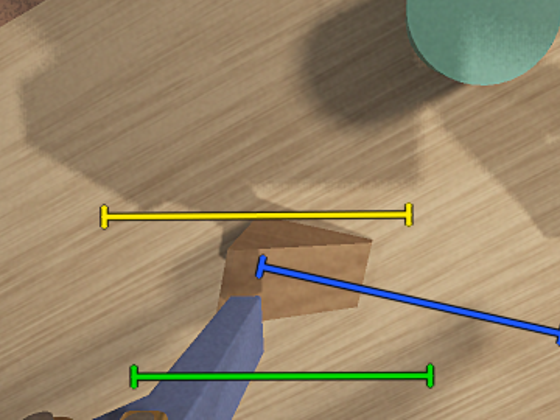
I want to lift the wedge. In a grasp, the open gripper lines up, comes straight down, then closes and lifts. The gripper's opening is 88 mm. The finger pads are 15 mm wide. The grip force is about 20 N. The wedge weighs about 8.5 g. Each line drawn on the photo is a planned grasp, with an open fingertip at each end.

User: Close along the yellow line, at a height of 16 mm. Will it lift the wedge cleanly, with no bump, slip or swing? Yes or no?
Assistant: No
